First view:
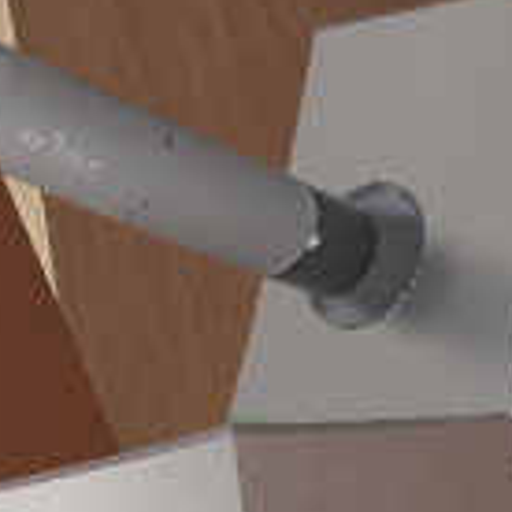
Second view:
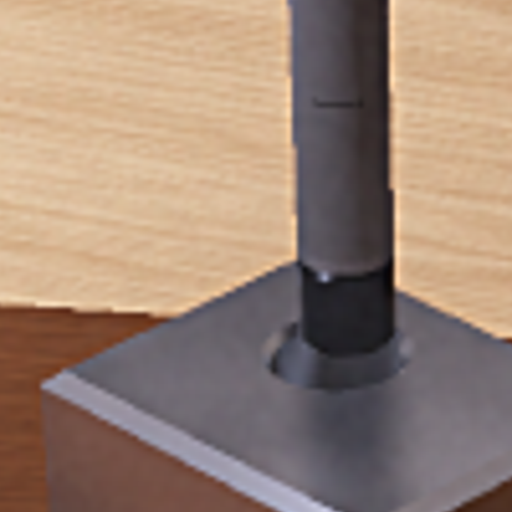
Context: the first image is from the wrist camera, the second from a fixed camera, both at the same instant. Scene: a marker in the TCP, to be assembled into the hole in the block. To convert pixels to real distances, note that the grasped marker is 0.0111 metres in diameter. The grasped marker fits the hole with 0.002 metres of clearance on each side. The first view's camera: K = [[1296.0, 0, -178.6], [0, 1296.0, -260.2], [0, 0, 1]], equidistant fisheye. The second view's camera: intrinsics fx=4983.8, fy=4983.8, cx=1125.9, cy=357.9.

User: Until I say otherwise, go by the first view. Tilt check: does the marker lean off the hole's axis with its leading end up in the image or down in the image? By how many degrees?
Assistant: 0°

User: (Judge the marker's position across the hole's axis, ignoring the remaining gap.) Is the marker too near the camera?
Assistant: No

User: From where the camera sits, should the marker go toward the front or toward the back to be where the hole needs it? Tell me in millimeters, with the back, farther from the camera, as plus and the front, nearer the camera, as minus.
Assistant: -1.8 mm
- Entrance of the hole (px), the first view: [364, 254]
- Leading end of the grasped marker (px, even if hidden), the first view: [344, 253]
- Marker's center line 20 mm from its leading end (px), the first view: [222, 204]
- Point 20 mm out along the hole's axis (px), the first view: [245, 204]
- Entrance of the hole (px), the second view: [337, 352]
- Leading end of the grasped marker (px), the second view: [348, 337]
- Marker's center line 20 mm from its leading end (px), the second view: [343, 185]
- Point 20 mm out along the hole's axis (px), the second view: [331, 201]
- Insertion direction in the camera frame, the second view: [-0.05, 0.86, 0.51]
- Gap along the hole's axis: 0.11 cm
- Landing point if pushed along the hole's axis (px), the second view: [348, 345]
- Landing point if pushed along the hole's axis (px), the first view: [350, 256]
